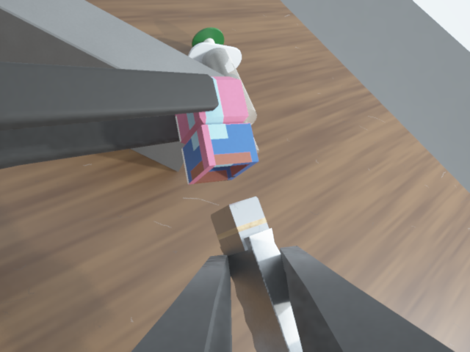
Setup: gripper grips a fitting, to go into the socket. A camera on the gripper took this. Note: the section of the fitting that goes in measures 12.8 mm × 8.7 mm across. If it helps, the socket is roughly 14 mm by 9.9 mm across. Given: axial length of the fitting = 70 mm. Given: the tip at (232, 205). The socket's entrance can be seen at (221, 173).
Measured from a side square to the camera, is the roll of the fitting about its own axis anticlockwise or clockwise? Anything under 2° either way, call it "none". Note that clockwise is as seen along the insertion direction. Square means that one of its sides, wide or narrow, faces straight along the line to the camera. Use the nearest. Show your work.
Across its tip, its midline runs from (219, 209) to (245, 201)
Square to the camera, that would run from (218, 210) to (247, 200)
So it's rolled about 28° clockwise
Answer: clockwise
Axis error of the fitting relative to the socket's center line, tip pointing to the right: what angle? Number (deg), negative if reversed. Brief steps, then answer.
Tip at (232, 205)
30 mm back along its center line: (271, 313)
If it were straight, that would be at (255, 319)
The difference has a component of 16.2 px to the right
At about 3.86 px/mm, that's 16.2 / 3.86 = 4.2 mm
Its tail end leans asin(4.2 / 30) = 8° that way, so its tip points to the left
Answer: -8
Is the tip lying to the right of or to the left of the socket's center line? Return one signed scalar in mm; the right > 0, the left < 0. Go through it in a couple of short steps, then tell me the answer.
Tip at (232, 205), socket at (221, 173)
Gap along the axis ≈ 7.9 mm
Pushed straight in, it lands at (227, 177)
Its miss has a component of 4.3 px to the right
Scale that way ≈ 3.75 px/mm
Offset = 4.3 / 3.75 = 1.1 mm
Answer: 1.1
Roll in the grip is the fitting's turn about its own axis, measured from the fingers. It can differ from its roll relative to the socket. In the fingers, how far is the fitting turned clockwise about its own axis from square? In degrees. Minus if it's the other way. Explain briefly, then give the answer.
Across its tip, its midline runs from (219, 209) to (245, 201)
Square in the fingers, that would run from (218, 210) to (247, 200)
So it's rolled about 29° clockwise
Answer: 29
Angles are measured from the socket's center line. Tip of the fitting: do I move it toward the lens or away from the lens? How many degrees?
Away from the lens, 3°
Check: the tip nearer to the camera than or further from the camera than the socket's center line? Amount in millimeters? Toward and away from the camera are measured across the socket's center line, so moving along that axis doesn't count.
6.5 mm further
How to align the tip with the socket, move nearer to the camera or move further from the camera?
nearer
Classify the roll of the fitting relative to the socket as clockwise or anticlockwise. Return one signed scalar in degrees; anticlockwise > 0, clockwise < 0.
-3
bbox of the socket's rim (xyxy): [195, 163, 250, 182]
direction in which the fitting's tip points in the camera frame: [-0.33, -0.93, 0.13]
